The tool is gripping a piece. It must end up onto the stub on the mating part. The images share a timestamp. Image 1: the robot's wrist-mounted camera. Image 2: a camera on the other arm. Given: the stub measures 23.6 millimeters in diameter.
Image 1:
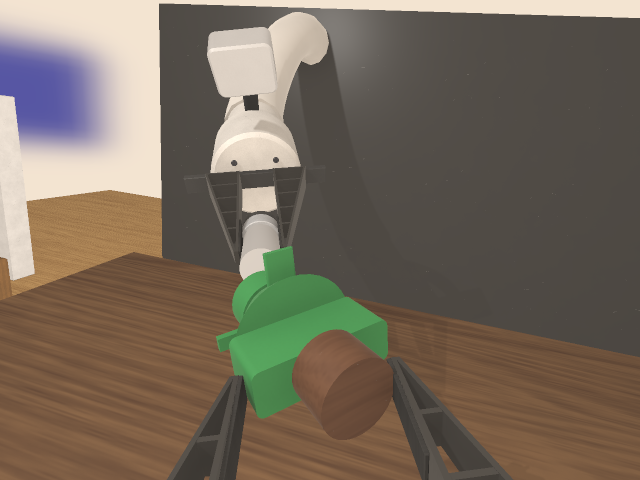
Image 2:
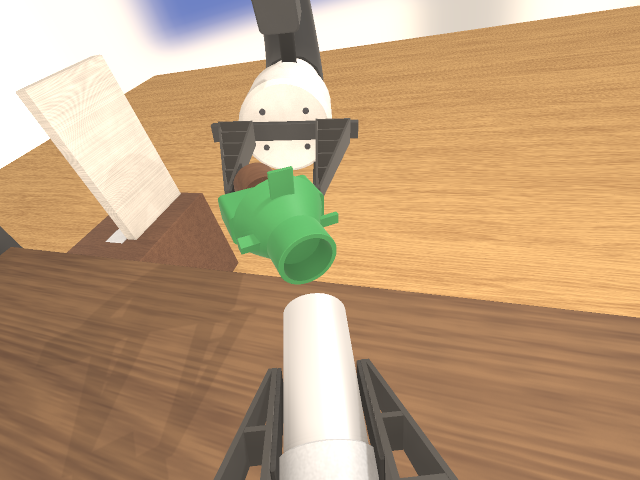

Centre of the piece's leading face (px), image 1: (262, 299)

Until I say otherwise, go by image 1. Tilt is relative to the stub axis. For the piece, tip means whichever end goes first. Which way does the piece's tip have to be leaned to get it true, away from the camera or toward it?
Toward

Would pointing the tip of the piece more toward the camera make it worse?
No

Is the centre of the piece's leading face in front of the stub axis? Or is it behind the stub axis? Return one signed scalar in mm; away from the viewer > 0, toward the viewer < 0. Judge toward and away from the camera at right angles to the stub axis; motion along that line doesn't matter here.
2.3

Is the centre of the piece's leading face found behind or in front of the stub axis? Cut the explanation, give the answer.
Behind
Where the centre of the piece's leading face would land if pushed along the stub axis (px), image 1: (262, 272)

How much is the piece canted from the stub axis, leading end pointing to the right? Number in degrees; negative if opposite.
-21

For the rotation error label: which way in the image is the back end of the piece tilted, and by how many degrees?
Right, 21°
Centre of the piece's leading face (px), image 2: (308, 260)
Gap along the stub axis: 33.1 mm
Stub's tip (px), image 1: (261, 268)
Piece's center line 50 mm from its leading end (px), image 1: (314, 352)
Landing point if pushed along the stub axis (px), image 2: (313, 318)
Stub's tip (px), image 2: (314, 314)
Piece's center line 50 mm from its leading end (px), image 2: (270, 205)

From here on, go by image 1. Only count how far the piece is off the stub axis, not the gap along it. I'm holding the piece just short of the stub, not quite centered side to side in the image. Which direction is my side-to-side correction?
Leftward.

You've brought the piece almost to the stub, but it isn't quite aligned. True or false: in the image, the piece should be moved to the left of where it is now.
True
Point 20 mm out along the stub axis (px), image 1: (260, 283)
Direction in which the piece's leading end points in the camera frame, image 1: [-0.50, -0.24, 0.83]
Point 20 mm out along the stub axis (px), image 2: (311, 276)
